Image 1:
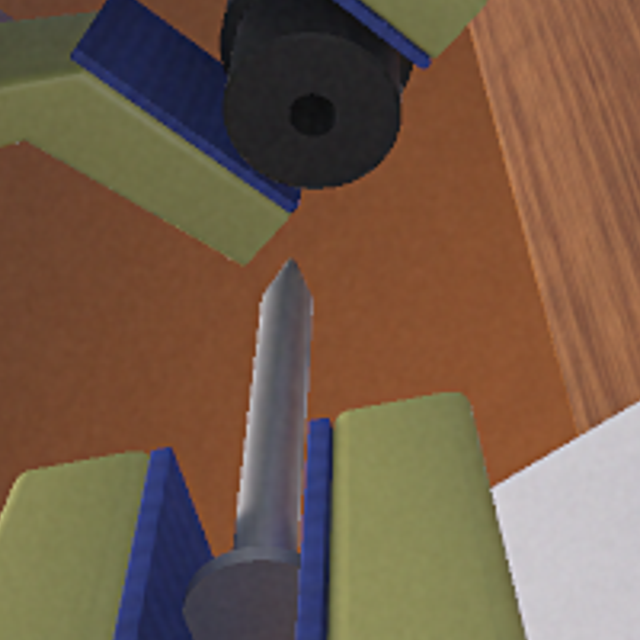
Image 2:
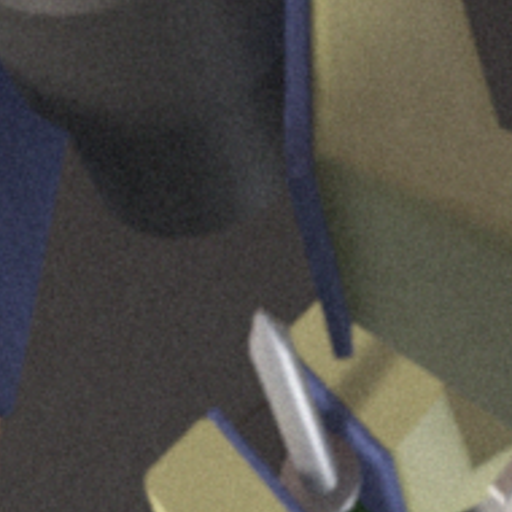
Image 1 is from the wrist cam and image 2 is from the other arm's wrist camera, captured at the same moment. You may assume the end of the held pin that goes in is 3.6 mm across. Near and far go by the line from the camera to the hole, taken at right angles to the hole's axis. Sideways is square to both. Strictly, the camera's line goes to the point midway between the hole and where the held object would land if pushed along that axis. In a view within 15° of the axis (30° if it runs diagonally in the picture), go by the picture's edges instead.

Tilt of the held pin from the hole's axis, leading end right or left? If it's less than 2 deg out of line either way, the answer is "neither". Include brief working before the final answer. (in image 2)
Leading end at (259, 311)
30 mm back along its center line: (314, 461)
If it were straight, that would be at (314, 462)
The difference has a component of 0.5 px right
At about 10.81 px/mm, that's 0.5 / 10.81 = 0.0 mm
Its rear end leans asin(0.0 / 30) = 0° that way
=> neither
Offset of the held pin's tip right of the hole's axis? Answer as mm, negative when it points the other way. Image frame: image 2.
-0.5
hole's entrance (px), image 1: (312, 115)
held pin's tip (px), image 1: (291, 261)
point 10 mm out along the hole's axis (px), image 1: (308, 170)
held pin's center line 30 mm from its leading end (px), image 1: (265, 555)
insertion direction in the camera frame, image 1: [-0.15, -0.51, 0.85]
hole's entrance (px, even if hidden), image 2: (203, 136)
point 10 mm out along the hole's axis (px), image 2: (230, 213)
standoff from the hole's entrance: 23.9 mm
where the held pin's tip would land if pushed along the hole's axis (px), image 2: (198, 145)
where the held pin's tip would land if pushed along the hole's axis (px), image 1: (305, 114)
